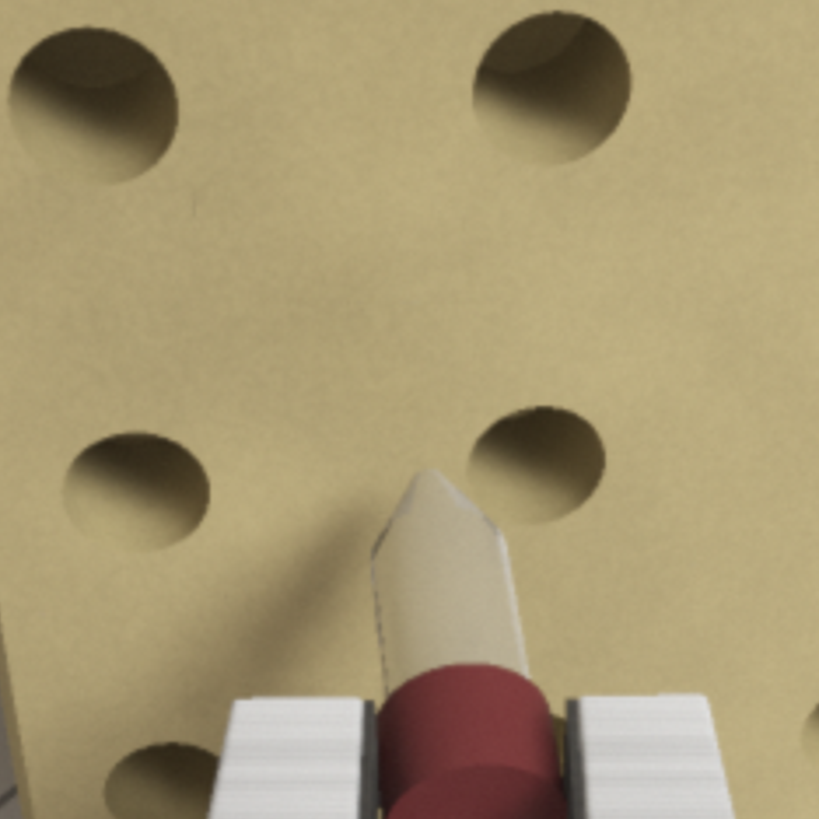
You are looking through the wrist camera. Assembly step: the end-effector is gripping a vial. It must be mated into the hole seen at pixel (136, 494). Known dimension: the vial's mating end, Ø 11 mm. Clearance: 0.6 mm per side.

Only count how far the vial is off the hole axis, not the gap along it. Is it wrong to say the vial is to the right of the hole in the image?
No

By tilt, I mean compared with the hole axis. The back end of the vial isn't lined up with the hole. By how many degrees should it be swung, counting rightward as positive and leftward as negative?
+3°

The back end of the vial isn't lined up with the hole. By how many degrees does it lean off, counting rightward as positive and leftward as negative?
-3°

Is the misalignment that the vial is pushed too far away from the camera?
No

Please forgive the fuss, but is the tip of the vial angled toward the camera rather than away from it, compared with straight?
Yes

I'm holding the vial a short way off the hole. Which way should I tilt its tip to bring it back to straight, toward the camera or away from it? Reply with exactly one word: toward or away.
away

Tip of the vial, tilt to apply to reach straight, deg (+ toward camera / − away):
-4°
